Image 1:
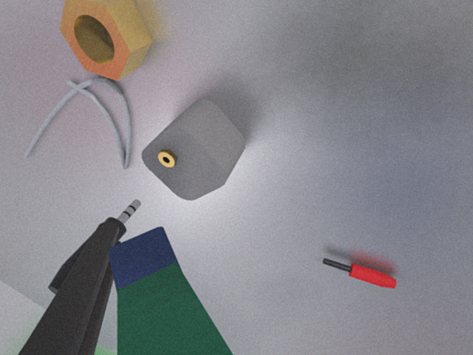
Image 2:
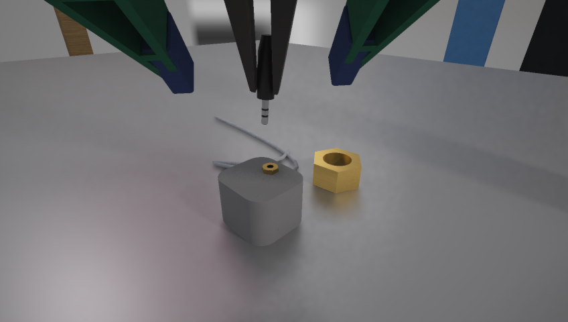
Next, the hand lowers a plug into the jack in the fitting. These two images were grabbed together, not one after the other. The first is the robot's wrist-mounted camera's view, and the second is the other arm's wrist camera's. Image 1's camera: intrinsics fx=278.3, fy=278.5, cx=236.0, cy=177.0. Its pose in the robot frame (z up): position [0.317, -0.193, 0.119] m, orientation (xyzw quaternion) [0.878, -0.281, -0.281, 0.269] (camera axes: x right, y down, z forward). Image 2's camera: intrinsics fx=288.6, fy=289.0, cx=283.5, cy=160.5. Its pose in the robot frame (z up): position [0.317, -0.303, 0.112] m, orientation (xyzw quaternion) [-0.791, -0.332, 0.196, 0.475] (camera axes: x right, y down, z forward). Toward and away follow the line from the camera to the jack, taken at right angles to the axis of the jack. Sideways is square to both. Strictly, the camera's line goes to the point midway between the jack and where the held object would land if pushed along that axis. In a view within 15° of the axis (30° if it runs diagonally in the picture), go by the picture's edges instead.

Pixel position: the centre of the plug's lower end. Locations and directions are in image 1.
(138, 201)
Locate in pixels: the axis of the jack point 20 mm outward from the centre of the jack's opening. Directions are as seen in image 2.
(269, 133)
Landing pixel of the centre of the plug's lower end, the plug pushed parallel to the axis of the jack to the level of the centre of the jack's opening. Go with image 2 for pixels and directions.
(265, 167)
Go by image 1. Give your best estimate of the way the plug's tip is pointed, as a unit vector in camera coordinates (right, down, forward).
[0.33, -0.59, 0.74]
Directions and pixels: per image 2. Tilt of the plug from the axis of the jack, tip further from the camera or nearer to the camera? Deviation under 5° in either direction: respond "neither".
neither
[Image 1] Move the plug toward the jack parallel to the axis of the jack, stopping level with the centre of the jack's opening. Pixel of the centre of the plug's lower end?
(169, 164)
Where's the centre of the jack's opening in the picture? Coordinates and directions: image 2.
(270, 166)
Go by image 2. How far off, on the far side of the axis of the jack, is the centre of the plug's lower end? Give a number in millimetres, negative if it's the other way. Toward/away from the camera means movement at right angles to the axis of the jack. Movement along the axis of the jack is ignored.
-1.5
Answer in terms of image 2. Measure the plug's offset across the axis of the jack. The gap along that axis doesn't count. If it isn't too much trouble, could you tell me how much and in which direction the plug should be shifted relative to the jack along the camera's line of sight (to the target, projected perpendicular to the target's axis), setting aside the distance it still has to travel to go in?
1.5 mm away from the camera
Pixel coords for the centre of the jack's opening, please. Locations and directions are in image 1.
(166, 159)
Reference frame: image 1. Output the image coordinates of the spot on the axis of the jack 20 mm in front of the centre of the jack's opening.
(142, 186)
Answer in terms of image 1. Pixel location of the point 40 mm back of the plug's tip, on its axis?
(63, 284)
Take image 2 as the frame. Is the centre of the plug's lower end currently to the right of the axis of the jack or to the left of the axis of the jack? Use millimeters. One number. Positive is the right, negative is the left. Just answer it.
-2.5
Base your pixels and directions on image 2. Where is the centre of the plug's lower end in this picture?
(264, 123)
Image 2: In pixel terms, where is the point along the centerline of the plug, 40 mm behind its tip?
(267, 41)
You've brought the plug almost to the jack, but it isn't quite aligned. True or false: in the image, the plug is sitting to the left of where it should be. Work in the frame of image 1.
False
